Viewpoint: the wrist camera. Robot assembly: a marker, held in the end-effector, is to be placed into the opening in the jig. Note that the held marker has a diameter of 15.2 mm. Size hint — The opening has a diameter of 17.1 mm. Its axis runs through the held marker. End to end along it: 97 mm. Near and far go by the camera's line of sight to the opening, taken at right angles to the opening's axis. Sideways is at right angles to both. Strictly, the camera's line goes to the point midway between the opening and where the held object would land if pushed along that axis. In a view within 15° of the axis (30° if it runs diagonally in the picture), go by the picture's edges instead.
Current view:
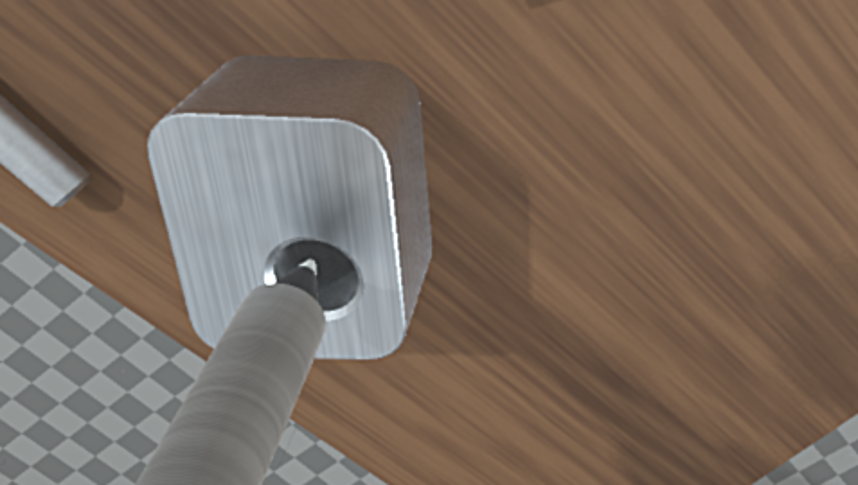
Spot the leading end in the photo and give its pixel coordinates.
[311, 262]

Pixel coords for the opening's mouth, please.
[314, 280]

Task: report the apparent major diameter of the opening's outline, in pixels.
88 px

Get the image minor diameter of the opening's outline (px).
69 px

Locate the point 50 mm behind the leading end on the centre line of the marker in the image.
[233, 418]

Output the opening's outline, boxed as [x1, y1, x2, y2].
[271, 243, 357, 315]

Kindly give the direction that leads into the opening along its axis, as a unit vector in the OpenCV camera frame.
[-0.04, -0.55, 0.83]

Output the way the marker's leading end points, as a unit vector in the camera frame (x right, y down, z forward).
[-0.06, -0.56, 0.83]

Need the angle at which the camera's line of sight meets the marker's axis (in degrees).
33°

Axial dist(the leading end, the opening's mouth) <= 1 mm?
yes

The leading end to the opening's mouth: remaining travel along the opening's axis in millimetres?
0.2 mm

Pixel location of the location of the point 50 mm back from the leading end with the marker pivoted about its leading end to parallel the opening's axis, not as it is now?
[227, 416]

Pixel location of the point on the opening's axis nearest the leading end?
[314, 280]

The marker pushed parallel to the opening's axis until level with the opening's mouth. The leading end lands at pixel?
[311, 262]

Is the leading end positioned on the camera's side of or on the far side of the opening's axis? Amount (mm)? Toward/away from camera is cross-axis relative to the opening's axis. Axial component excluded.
camera's side, 3.5 mm

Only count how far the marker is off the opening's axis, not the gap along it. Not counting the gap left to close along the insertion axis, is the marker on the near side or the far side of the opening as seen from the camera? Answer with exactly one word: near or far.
near

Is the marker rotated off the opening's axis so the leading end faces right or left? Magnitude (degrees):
left, 1°

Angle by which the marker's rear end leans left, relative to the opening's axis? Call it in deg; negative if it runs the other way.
-1
